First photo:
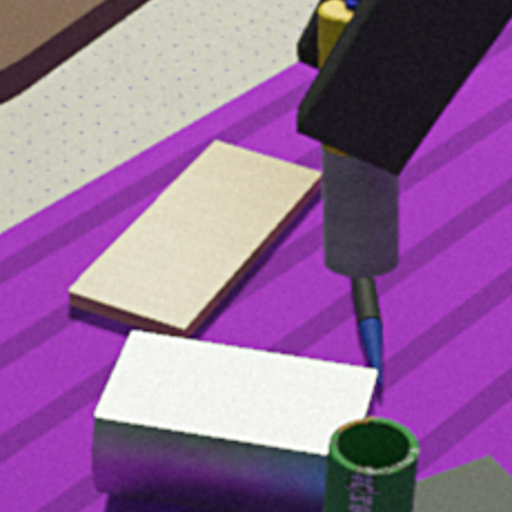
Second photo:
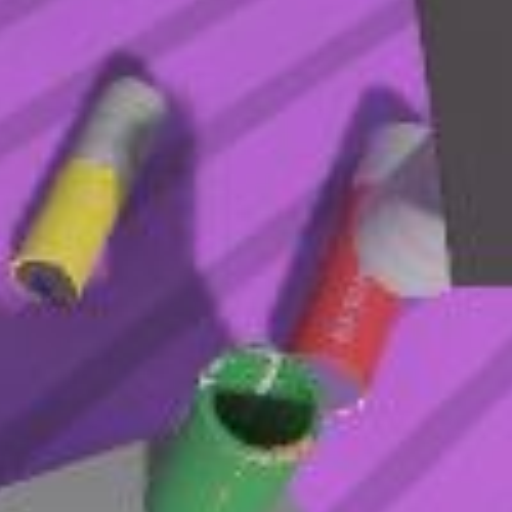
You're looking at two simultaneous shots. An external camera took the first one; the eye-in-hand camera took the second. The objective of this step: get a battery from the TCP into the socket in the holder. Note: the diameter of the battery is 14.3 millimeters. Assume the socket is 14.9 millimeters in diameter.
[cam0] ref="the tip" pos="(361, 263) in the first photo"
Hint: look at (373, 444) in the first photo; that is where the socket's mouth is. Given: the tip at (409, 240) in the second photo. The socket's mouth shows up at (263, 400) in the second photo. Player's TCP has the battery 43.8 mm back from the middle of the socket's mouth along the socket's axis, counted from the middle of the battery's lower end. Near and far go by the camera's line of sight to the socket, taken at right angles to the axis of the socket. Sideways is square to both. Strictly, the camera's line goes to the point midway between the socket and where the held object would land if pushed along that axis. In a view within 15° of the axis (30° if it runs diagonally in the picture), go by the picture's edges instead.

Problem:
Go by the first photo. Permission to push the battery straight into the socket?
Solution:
No. Swing the battery's back end 5 degrees right and 11 degrees towards the camera, pivoting on its tip. Move the battery 5.1 mm right and 0.6 mm towards the camera. Then slide it straight in.
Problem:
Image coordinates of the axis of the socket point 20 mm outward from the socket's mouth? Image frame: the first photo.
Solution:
(380, 366)
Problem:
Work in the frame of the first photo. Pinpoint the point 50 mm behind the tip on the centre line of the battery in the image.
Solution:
(358, 8)
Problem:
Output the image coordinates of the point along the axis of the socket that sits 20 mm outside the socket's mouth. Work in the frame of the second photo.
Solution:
(306, 328)
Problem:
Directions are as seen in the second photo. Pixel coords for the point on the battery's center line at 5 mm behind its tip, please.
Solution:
(427, 225)
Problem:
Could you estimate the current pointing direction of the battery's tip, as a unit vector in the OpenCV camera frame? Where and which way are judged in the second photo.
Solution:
[-0.44, 0.18, 0.88]
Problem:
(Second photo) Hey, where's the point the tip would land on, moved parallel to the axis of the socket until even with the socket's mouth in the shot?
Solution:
(297, 413)
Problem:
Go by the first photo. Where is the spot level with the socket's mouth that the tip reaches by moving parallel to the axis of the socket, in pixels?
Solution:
(348, 441)
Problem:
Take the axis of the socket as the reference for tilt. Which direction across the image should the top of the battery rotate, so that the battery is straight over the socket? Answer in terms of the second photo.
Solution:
Left
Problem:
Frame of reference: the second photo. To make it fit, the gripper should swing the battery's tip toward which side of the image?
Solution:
Right
